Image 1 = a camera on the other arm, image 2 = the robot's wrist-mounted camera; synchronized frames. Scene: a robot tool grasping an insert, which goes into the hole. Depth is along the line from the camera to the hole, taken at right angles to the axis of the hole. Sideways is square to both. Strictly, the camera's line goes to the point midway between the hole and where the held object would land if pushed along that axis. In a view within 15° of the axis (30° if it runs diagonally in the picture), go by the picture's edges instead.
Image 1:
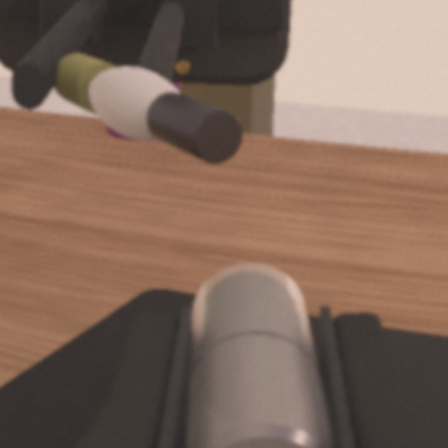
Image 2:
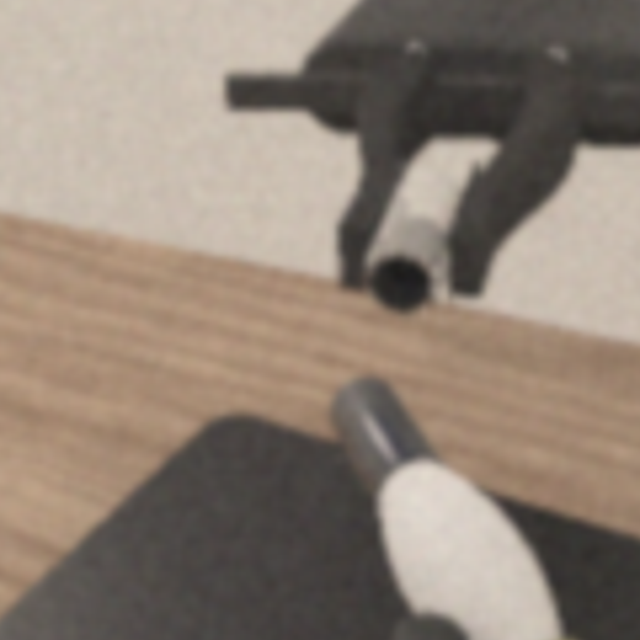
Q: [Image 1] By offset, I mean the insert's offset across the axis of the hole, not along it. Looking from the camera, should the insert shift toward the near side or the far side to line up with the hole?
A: Far side
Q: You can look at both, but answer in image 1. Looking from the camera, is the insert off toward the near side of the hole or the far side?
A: Near side
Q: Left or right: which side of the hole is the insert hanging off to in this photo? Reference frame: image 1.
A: left
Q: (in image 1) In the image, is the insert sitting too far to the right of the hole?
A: No
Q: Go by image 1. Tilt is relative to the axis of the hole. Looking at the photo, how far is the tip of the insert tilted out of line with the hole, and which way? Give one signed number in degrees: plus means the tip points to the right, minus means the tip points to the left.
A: 29°
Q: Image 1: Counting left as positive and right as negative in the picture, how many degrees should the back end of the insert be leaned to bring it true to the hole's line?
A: -29°
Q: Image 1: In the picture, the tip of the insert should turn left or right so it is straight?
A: left
